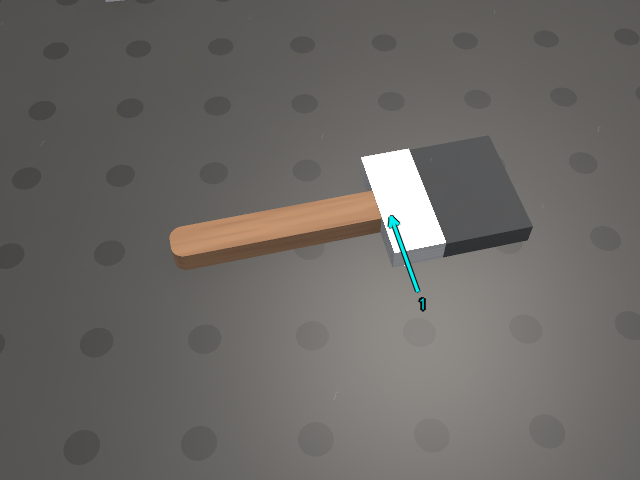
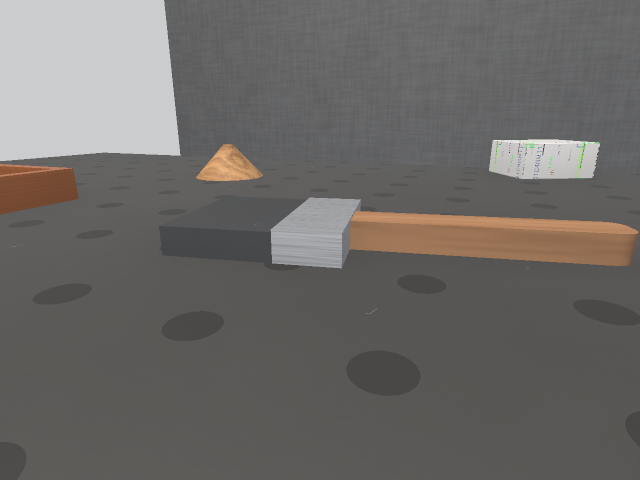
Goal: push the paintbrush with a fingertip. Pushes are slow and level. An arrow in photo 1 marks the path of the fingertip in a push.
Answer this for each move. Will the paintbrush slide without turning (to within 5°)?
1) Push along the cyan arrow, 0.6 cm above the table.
Yes
